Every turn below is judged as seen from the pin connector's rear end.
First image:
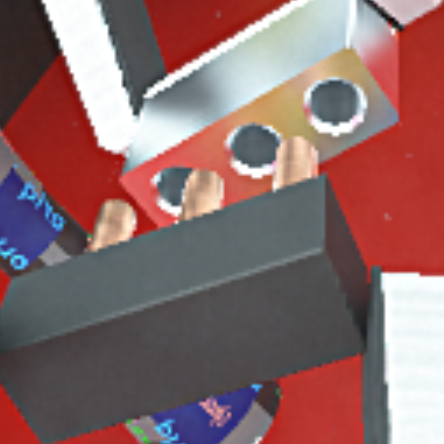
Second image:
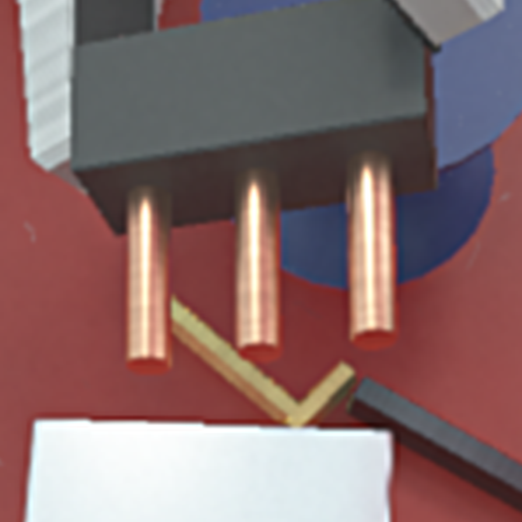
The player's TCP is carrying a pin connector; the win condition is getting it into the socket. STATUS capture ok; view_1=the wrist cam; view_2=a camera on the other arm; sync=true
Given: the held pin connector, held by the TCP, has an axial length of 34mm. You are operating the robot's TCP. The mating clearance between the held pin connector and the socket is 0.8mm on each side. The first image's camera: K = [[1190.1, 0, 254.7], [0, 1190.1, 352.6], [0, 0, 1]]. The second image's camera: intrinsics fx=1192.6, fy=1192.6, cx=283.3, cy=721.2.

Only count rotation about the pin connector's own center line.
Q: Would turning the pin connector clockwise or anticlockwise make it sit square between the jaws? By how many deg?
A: clockwise, 24°
